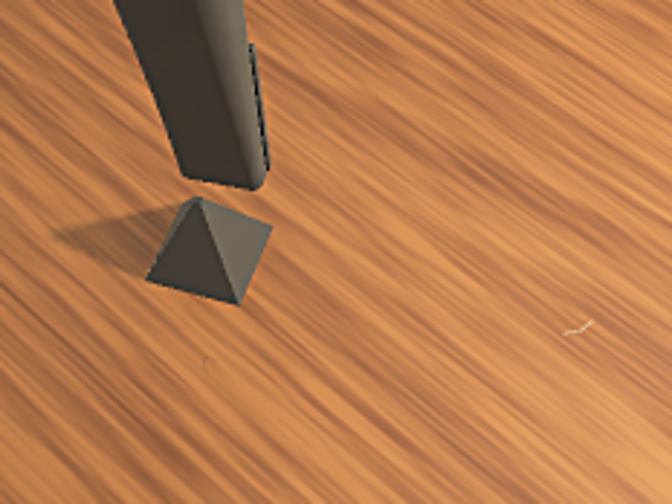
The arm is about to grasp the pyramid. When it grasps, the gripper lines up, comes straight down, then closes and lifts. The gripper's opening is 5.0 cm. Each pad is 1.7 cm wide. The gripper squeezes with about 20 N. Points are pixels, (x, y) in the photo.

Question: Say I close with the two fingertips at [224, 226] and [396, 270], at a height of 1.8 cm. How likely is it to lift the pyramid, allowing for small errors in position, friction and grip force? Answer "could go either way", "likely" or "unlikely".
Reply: unlikely
